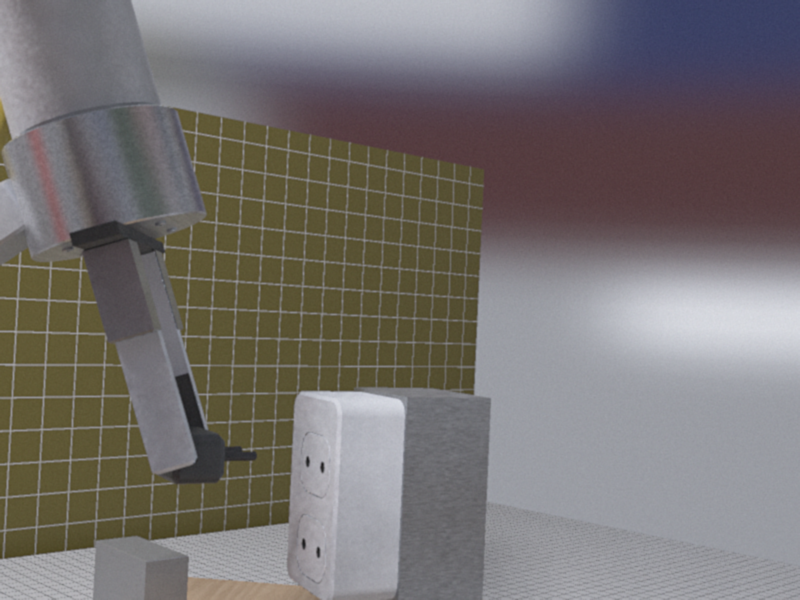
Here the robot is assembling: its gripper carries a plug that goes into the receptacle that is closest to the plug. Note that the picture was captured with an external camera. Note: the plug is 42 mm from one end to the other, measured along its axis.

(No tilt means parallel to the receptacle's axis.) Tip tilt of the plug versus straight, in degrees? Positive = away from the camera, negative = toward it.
+2°

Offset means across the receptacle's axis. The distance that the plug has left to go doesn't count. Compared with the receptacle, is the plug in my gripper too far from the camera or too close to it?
It's too far from the camera.

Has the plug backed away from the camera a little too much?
Yes

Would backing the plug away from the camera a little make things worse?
Yes

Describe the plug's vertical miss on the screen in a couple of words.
Too far up
